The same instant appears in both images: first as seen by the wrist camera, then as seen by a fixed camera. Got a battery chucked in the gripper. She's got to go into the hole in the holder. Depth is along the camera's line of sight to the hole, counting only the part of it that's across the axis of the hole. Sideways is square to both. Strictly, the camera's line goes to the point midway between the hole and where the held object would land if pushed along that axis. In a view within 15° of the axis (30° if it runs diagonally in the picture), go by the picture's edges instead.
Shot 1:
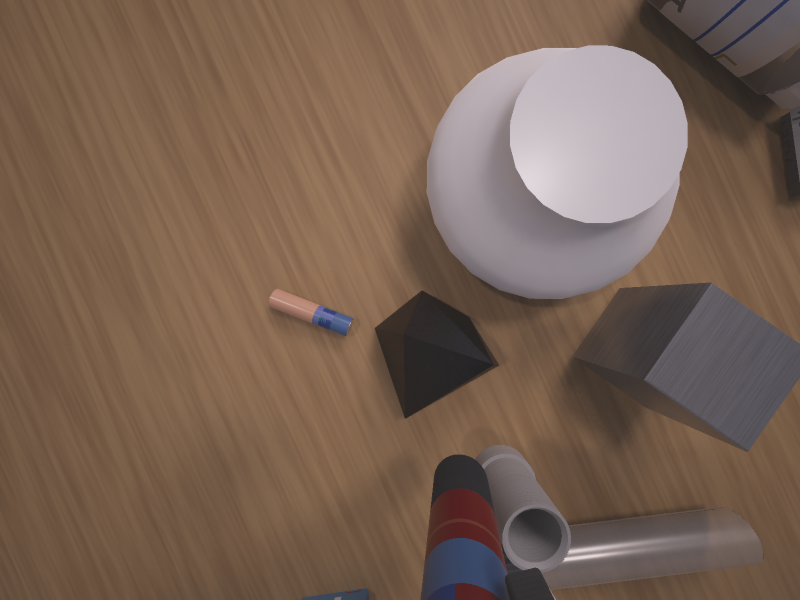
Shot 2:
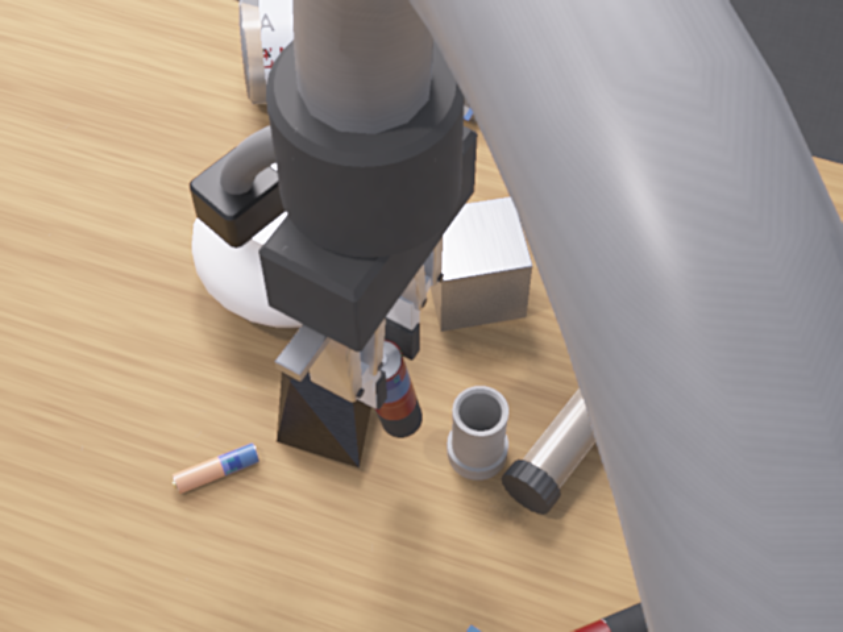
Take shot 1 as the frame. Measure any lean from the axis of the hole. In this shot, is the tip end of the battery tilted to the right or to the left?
It's tilted to the right.
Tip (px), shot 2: [402, 418]
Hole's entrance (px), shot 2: [480, 410]
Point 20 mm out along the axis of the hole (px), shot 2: [482, 391]
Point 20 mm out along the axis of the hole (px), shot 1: [562, 584]
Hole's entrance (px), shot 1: [536, 538]
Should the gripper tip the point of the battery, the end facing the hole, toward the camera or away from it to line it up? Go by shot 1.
Toward the camera
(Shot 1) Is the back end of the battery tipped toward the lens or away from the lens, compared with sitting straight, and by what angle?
Toward the lens, 5°
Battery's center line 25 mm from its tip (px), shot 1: [462, 523]
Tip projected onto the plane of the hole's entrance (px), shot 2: [402, 420]
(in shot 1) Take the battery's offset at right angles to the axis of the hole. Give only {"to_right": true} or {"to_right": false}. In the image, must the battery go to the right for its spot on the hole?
{"to_right": true}
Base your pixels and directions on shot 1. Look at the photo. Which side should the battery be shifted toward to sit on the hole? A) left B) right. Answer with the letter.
B
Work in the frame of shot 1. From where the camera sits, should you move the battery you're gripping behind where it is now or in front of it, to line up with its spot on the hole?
Behind
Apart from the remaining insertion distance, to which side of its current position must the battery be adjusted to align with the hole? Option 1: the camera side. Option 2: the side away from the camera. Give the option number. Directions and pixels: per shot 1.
2
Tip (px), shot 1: [460, 480]
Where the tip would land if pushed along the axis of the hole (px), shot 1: [459, 478]
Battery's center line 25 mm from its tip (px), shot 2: [394, 399]
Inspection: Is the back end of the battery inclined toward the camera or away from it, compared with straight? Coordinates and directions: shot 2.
The back end is inclined 6° toward the camera.
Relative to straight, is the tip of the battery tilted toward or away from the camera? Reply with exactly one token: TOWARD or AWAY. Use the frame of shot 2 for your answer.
AWAY
